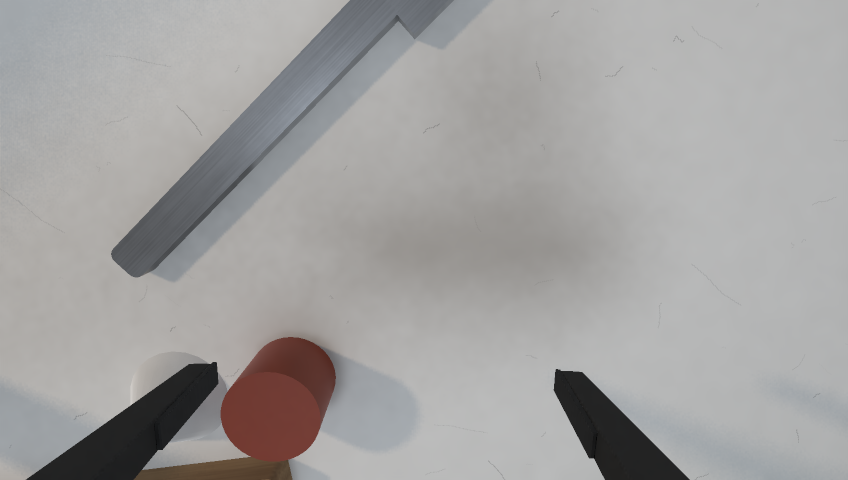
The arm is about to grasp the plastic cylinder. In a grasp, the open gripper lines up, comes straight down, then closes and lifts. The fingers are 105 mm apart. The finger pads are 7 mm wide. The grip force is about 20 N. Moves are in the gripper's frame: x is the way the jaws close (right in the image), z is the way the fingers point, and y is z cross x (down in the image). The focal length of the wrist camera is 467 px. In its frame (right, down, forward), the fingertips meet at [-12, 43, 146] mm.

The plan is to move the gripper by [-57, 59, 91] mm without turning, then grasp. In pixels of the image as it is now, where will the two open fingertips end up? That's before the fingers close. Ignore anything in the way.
[191, 390] and [390, 394]

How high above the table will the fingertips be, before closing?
30 mm

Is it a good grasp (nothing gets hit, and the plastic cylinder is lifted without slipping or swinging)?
Yes

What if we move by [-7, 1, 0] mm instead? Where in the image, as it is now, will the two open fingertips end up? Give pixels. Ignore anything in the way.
[196, 375] and [531, 382]

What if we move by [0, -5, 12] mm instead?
[233, 342] and [545, 348]
